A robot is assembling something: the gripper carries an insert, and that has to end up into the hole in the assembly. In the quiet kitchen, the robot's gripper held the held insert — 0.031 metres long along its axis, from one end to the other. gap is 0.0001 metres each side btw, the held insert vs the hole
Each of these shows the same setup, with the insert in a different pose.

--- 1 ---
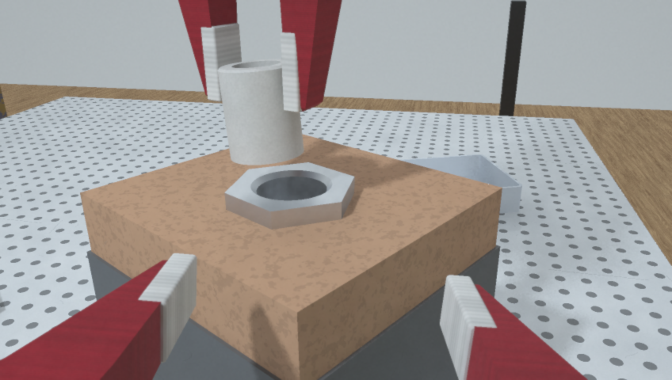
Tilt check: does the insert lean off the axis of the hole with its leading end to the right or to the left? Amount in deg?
right, 4 deg

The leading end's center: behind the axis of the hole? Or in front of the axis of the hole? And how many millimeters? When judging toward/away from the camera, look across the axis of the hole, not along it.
in front, 3.3 mm

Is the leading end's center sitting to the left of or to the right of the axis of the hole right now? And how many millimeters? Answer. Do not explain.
left, 8.0 mm
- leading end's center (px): (267, 153)
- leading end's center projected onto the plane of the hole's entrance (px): (269, 188)
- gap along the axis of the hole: 13.2 mm

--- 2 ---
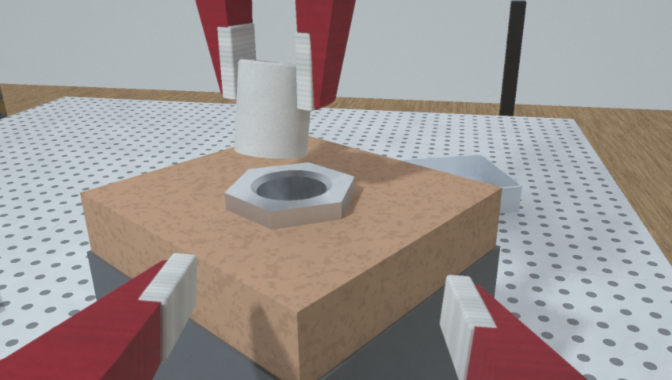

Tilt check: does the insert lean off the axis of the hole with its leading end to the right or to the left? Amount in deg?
left, 7 deg

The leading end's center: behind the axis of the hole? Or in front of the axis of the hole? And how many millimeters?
in front, 1.5 mm

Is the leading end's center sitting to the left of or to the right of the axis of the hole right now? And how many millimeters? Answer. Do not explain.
left, 6.8 mm
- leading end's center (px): (270, 151)
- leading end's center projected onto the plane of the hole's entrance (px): (272, 186)
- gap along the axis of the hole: 13.3 mm

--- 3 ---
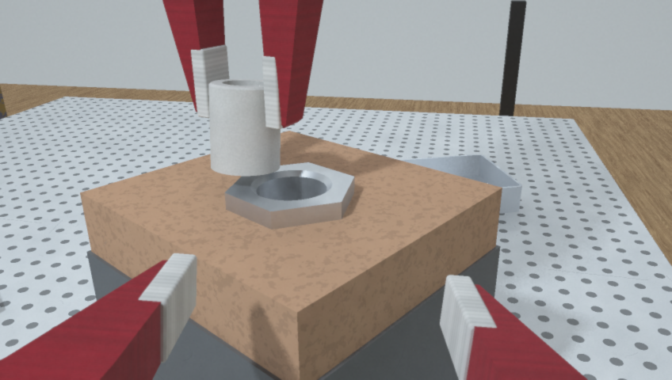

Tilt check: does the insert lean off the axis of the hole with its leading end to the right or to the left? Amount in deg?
left, 4 deg

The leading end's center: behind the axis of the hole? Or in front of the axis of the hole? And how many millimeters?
behind, 9.3 mm

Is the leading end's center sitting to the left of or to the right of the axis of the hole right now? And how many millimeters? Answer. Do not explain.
left, 16.4 mm
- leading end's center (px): (245, 166)
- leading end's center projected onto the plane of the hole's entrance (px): (246, 177)
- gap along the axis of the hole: 4.5 mm

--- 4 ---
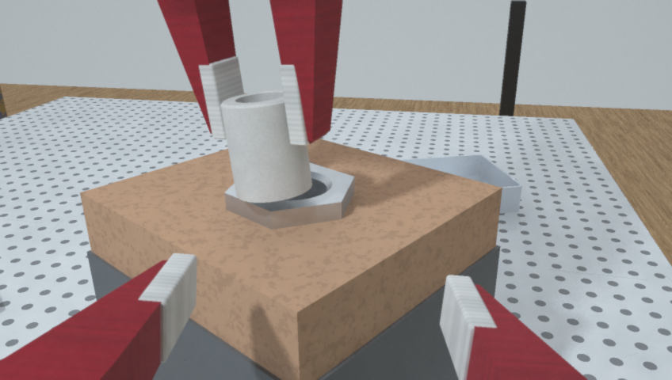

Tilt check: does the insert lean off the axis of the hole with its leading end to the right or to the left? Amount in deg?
right, 5 deg

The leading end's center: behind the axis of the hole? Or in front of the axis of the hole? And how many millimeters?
in front, 15.5 mm

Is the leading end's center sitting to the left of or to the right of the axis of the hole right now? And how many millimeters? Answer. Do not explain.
left, 6.1 mm
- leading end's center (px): (274, 188)
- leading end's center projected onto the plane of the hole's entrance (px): (275, 202)
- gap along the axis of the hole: 4.9 mm

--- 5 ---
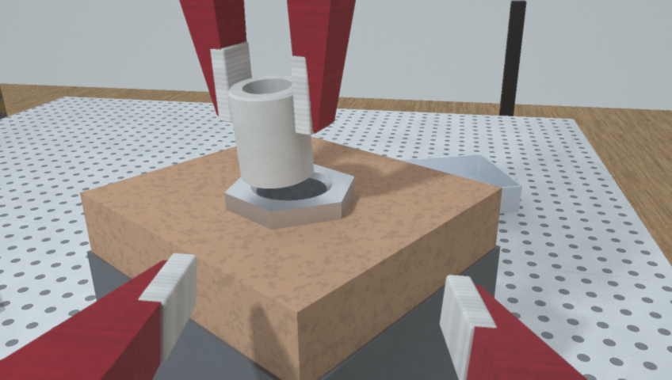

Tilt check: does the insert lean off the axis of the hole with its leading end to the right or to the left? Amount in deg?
right, 4 deg

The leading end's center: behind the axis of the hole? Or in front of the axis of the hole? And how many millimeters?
in front, 5.6 mm

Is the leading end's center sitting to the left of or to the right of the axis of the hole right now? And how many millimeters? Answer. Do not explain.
left, 4.7 mm
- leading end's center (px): (277, 171)
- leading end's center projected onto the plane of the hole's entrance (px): (278, 190)
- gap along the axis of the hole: 7.3 mm

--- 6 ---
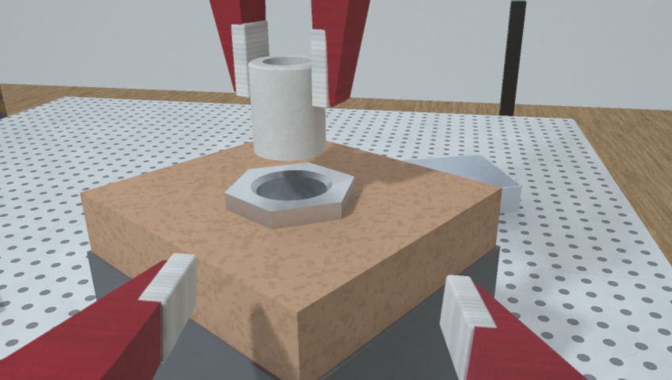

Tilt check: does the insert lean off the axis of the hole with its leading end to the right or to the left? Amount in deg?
0 deg

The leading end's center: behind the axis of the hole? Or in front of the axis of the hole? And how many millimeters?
0.0 mm

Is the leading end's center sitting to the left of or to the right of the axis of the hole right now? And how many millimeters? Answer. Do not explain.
0.0 mm
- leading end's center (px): (290, 148)
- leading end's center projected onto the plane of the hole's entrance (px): (291, 184)
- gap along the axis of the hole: 13.7 mm
